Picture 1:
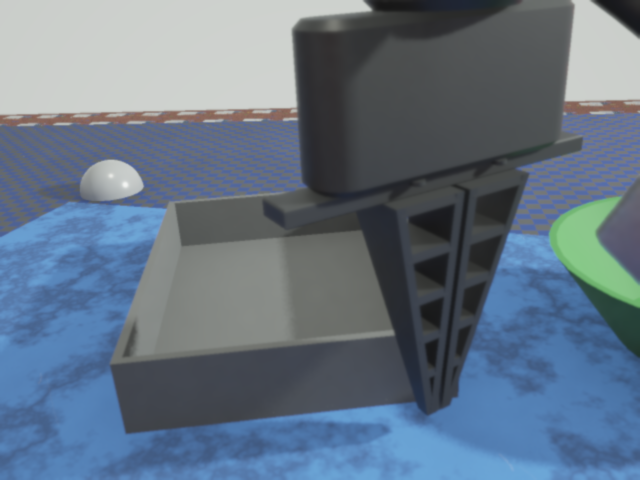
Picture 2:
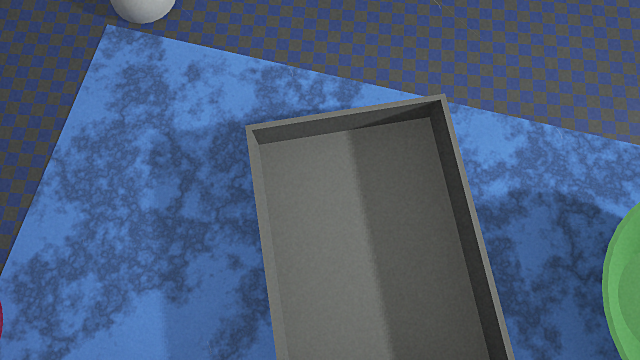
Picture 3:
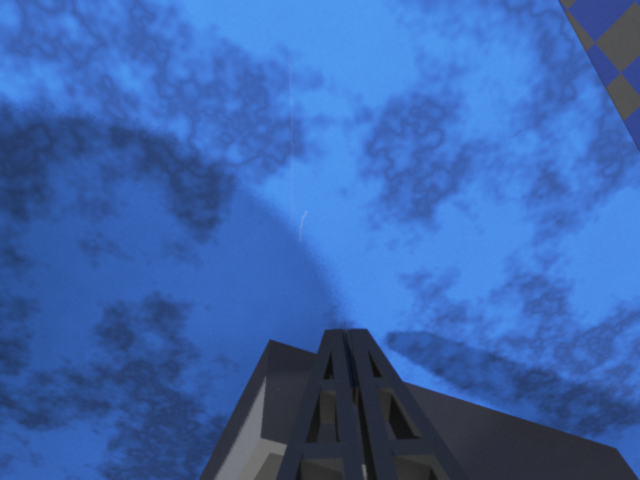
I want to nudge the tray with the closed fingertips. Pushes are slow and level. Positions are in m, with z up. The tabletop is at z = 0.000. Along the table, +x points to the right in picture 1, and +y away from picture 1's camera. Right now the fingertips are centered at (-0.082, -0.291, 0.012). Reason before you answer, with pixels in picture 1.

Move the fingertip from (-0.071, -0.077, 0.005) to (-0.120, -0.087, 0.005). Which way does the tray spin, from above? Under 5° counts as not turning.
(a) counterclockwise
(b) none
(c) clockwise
Center of mass: (282, 289)
Path: (398, 219) to (329, 228)
Looking along the push, its line passes 0.089 m right of the center of mass.
Pushing on the right turns it counterclockwise.
Answer: a
